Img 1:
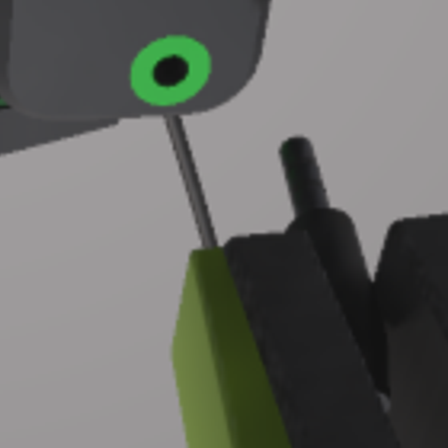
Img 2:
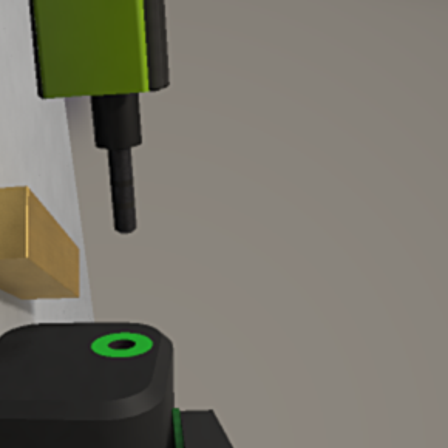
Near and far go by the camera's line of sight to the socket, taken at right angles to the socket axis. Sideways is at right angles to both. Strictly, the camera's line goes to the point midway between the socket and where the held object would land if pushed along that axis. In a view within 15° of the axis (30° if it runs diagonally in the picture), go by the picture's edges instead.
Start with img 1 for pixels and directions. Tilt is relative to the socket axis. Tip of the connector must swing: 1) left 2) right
1
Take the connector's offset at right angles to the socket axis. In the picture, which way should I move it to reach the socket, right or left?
left
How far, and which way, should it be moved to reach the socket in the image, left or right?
8 mm left
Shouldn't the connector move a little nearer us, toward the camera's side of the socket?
Yes
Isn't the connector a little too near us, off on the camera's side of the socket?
No
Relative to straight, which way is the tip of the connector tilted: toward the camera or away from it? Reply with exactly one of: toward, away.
away
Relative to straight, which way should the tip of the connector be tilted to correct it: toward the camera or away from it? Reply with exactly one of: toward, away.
toward
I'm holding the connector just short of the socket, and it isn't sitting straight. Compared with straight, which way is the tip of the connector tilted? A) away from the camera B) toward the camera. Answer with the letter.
A
